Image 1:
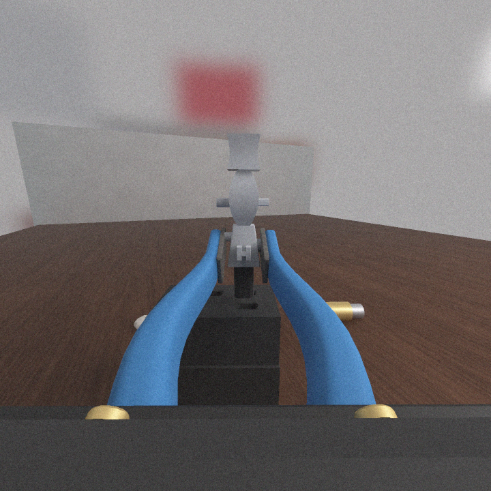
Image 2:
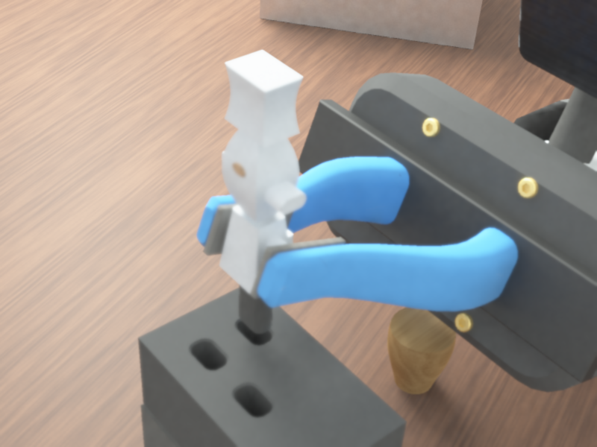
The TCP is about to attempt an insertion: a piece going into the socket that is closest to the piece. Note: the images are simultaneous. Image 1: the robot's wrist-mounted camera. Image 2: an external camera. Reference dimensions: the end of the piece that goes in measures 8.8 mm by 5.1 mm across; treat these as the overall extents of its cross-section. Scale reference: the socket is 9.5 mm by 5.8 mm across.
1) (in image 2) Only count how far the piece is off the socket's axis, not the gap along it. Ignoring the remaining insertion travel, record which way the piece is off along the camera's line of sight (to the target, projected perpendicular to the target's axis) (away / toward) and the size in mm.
Toward, 1 mm
